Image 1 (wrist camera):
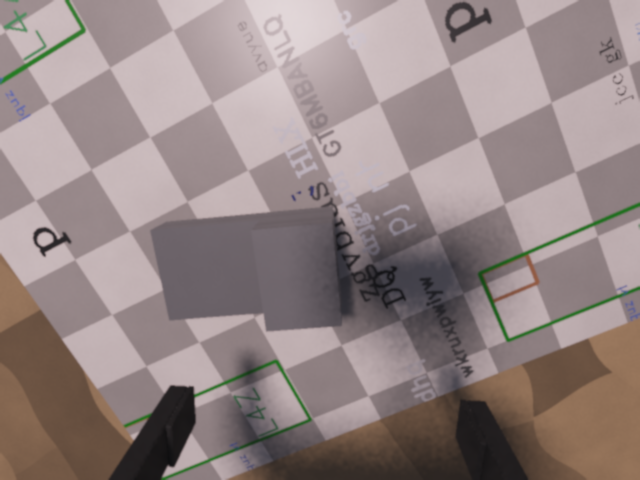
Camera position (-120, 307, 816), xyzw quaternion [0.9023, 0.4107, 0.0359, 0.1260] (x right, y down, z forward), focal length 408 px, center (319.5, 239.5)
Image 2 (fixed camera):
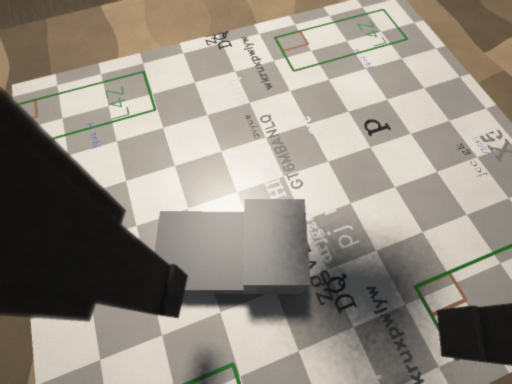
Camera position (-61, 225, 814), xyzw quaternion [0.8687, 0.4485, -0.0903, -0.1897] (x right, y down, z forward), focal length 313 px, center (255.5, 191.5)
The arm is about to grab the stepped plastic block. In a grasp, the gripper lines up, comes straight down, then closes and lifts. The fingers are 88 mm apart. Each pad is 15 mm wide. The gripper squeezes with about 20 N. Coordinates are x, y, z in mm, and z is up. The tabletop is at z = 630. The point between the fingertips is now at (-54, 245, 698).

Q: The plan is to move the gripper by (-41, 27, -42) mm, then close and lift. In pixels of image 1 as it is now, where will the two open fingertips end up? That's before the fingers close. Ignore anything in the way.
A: (203, 234) and (420, 243)

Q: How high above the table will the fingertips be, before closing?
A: 27 mm

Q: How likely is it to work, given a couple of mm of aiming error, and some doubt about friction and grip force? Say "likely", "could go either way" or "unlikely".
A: likely

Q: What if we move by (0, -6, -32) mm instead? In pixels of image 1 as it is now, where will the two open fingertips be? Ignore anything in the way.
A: (211, 362) and (423, 373)

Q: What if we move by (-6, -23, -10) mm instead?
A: (149, 410) and (386, 422)
